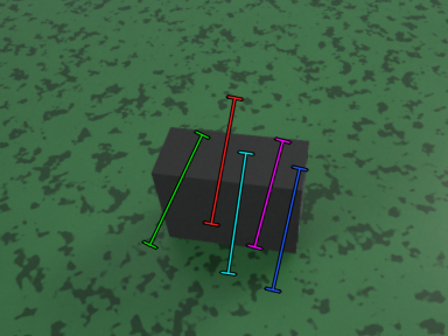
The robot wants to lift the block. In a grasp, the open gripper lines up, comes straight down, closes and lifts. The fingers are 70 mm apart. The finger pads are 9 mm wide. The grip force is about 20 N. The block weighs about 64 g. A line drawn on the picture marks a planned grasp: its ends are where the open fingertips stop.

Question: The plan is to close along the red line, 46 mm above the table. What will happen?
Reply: The fingers miss it, and close on air.
